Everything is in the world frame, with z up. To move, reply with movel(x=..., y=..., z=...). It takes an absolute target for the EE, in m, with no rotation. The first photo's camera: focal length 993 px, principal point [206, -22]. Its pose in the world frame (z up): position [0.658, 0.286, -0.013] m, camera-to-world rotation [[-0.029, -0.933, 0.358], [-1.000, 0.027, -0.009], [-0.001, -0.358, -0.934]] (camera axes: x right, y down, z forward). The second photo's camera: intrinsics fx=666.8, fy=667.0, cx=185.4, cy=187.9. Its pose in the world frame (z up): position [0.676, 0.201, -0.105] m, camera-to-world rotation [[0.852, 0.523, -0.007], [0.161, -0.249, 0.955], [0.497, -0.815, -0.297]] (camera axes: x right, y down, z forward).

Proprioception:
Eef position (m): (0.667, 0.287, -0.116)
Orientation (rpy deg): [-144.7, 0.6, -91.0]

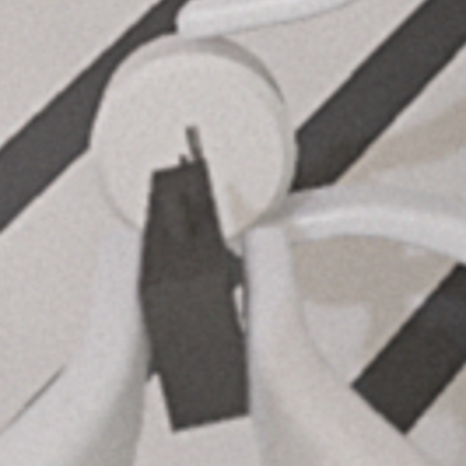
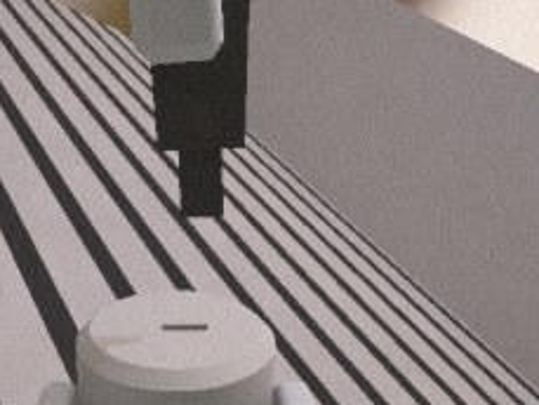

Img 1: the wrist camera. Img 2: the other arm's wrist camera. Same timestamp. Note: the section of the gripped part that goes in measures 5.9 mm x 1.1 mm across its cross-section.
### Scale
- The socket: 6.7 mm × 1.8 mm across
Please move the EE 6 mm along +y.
movel(x=0.667, y=0.293, z=-0.116)
